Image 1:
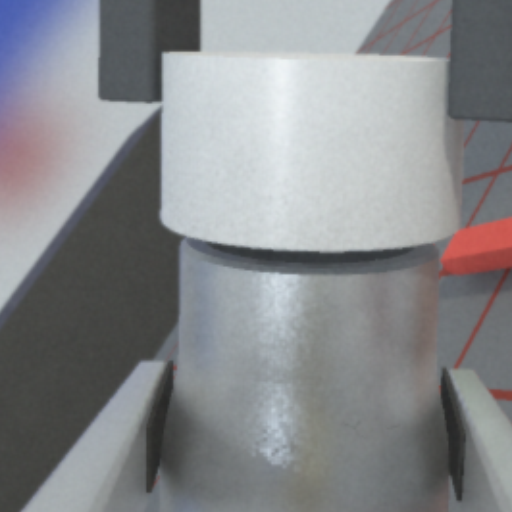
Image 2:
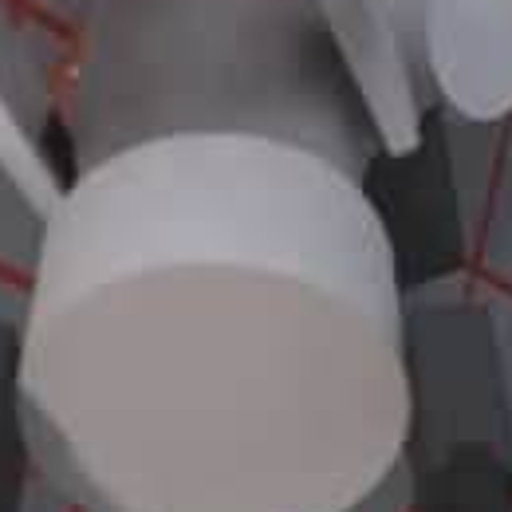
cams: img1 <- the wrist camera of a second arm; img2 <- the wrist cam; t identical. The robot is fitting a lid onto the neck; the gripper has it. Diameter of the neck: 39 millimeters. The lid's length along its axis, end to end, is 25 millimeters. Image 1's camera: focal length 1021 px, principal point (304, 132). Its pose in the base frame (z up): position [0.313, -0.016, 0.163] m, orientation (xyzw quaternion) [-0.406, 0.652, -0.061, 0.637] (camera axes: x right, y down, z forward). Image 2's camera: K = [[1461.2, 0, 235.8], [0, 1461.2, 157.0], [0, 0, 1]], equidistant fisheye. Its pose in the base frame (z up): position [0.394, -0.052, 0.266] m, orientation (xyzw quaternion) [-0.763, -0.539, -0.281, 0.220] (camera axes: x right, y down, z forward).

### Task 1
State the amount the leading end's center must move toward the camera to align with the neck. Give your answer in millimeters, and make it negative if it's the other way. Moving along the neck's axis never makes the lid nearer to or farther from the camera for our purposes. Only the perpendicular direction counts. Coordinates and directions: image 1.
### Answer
0
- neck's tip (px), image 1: (310, 239)
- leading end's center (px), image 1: (310, 220)
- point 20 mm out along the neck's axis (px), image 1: (313, 108)
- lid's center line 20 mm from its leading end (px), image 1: (313, 88)
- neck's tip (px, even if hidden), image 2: (217, 265)
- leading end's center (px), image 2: (216, 279)
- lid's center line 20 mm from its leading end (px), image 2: (213, 387)
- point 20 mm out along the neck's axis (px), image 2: (213, 370)
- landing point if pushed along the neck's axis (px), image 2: (217, 265)
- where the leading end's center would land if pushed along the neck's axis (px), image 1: (310, 239)
